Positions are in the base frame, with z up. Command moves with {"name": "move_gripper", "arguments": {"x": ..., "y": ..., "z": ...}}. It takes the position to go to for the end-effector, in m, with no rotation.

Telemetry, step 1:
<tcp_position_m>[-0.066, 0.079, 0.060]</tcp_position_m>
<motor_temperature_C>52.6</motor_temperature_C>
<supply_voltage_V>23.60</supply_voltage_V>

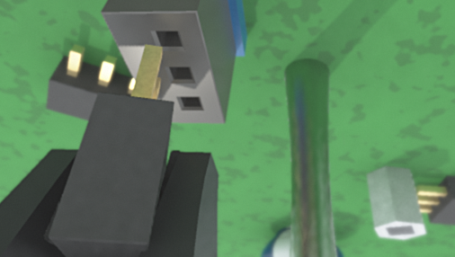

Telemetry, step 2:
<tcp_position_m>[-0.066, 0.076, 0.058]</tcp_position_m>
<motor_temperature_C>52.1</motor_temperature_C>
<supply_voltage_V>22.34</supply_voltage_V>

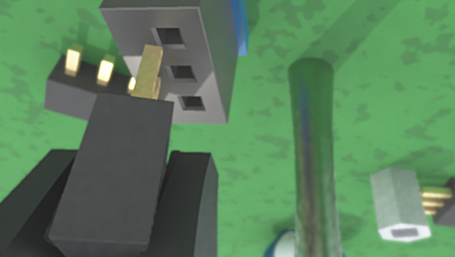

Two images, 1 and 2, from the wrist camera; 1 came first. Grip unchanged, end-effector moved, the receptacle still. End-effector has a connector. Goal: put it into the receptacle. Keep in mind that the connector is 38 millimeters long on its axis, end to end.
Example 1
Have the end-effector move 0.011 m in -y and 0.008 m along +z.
{"name": "move_gripper", "arguments": {"x": -0.066, "y": 0.065, "z": 0.066}}

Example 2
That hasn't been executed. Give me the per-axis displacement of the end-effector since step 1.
[0.000, -0.003, -0.002]

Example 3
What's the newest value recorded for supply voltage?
22.34 V

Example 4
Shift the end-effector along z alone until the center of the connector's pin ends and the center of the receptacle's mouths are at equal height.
{"name": "move_gripper", "arguments": {"x": -0.066, "y": 0.076, "z": 0.057}}
